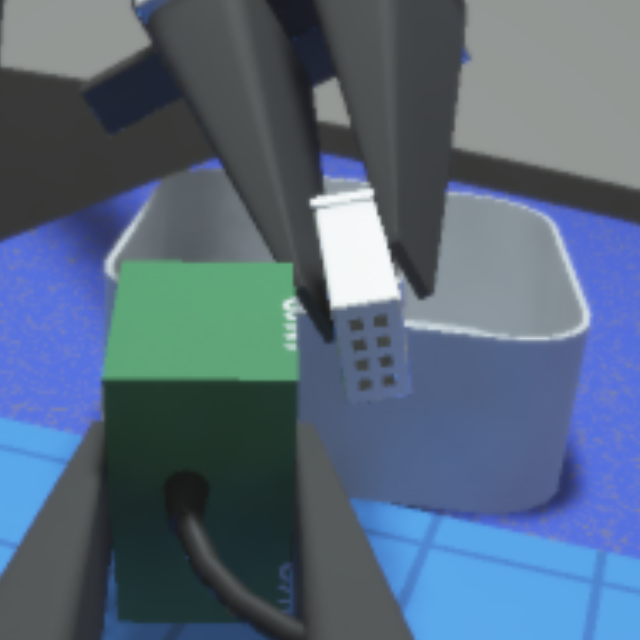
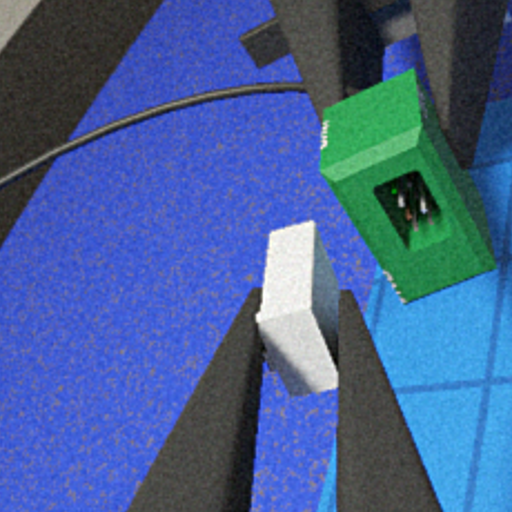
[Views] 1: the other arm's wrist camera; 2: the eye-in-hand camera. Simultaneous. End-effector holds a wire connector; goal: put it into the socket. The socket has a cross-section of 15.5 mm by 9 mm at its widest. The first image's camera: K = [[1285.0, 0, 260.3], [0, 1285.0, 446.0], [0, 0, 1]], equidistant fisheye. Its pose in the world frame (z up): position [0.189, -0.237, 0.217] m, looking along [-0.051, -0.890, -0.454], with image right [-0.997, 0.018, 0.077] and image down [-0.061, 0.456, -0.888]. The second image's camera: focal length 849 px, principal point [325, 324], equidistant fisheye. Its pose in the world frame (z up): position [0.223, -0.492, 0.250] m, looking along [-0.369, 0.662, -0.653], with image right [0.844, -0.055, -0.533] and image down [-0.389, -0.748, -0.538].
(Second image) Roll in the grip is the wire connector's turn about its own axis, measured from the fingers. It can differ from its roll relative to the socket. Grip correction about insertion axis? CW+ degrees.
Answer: +19°
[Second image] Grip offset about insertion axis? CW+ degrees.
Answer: -19°
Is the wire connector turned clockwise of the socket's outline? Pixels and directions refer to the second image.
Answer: Yes.
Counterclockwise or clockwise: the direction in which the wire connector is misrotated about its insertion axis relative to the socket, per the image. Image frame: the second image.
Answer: clockwise
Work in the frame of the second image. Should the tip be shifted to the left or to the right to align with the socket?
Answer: right
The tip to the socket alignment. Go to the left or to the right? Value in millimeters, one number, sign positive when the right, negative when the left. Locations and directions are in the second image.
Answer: 19
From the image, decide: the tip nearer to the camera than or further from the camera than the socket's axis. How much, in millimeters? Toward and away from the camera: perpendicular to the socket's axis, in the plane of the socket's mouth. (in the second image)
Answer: further, 10 mm
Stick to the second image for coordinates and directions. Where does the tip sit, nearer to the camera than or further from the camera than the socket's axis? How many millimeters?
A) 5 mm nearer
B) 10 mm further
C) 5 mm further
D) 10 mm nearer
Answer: B
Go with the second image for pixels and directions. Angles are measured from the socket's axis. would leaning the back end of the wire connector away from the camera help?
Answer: yes
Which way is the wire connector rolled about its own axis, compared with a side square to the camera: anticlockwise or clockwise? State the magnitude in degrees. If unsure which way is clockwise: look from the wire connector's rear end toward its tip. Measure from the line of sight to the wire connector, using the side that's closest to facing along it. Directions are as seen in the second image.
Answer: anticlockwise, 22°
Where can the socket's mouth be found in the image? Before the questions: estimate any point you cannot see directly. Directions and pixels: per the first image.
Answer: [195, 353]
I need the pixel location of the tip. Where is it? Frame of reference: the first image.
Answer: [373, 353]
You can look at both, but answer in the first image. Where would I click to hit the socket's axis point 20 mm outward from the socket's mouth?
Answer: [201, 274]
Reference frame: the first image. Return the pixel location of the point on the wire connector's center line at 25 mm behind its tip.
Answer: [352, 252]
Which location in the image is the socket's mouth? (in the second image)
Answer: [413, 212]
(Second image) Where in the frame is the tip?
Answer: [305, 259]
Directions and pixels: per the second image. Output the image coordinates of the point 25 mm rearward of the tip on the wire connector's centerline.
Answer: [300, 347]
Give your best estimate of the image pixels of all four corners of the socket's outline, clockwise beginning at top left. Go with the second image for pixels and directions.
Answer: [370, 188], [417, 167], [454, 235], [409, 253]
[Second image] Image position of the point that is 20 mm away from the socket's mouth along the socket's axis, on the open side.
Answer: [419, 281]
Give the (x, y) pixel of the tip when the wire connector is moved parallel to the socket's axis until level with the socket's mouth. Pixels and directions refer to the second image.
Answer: [305, 257]
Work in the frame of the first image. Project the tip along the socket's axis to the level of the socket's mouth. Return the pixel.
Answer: [373, 355]
